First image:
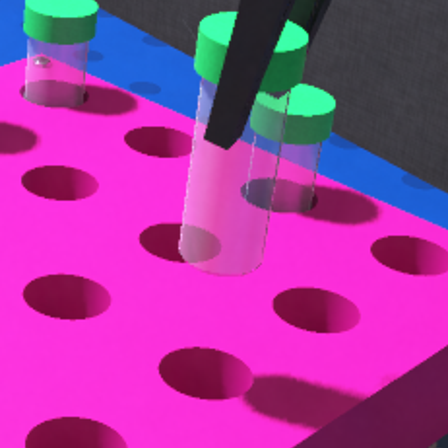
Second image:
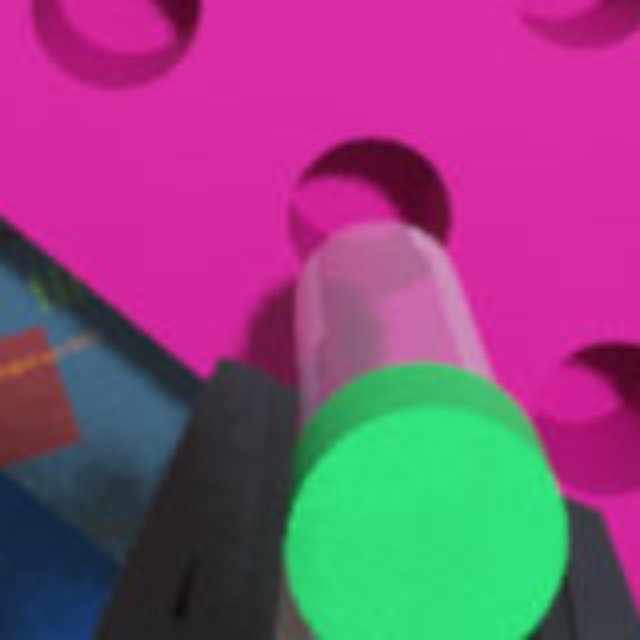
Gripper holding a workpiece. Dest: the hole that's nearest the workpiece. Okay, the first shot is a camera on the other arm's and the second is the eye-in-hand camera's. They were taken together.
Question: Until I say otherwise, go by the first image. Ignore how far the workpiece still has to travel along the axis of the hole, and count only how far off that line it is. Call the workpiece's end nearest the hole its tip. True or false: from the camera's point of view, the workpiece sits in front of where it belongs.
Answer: True

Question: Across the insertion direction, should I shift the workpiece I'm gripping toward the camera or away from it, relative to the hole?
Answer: I should shift it away from the camera.
